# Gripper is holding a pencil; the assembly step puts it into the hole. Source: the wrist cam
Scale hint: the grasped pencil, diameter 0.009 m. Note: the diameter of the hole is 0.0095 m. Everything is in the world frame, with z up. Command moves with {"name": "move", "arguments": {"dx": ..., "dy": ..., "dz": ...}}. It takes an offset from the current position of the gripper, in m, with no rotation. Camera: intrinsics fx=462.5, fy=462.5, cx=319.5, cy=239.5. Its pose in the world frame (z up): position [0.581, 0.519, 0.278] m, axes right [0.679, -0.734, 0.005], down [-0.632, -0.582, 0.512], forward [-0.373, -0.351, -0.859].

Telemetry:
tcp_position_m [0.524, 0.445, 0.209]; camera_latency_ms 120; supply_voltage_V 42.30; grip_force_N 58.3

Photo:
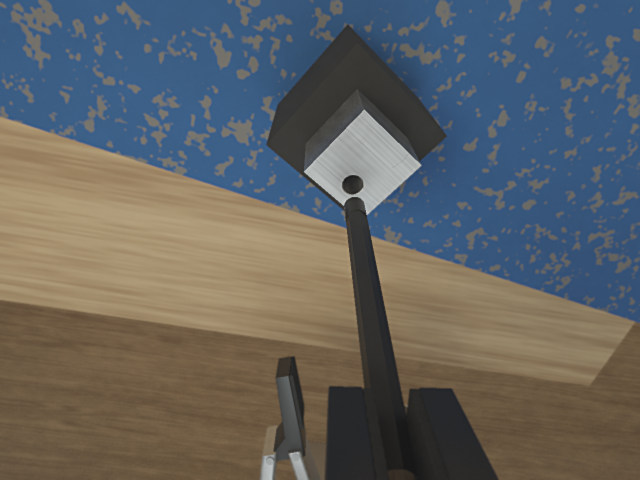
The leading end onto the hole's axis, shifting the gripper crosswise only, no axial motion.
{"name": "move", "arguments": {"dx": 0.003, "dy": 0.003, "dz": 0.000}}
